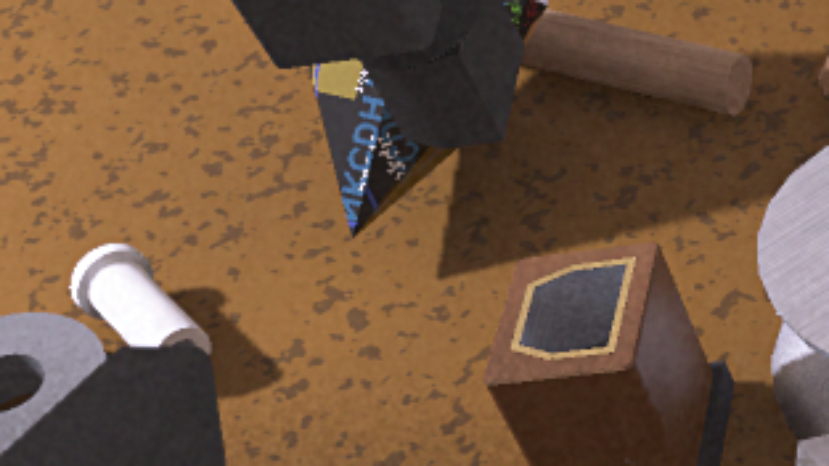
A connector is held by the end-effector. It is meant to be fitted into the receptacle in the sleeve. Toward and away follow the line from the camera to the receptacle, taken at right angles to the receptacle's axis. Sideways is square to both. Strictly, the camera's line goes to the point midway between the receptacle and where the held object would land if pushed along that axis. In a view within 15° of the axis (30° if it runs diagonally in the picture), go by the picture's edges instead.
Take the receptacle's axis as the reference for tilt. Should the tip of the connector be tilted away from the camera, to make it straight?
No

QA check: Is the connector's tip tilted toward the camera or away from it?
The tip is tilted 6° away from the camera.

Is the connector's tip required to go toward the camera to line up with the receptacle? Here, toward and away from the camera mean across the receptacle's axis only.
no

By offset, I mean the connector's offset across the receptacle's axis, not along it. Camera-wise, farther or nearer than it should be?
Nearer

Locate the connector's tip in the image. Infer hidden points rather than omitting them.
(464, 100)

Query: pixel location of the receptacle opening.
(572, 310)

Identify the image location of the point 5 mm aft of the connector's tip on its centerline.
(447, 68)

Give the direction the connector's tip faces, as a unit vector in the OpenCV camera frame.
[0.23, 0.56, 0.80]

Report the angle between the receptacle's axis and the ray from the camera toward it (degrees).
51

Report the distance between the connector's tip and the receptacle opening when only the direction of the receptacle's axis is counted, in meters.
0.0398

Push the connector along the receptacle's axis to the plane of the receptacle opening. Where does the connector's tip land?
(579, 341)

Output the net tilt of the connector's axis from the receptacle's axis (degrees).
6
